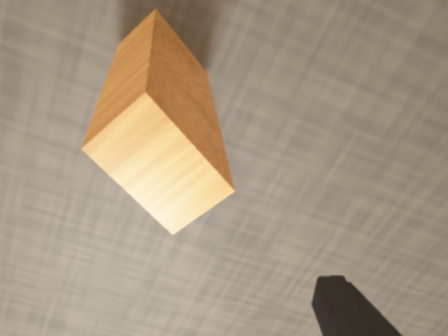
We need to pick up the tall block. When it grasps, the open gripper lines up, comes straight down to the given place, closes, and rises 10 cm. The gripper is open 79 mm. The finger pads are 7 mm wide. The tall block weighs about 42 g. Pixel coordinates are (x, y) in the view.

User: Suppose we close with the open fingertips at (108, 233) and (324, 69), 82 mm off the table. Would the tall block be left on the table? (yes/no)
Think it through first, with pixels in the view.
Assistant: Way in: clear.
The fingers overlap it by 20 mm from their tips.
Width at the pads: 21 mm
Once gripped, the pads press on it head-on.
Weight: about 42 g
Center of mass: (162, 99), 15 mm horizontally from the middle of where it's gripped
The pads can hold that.
Answer: no
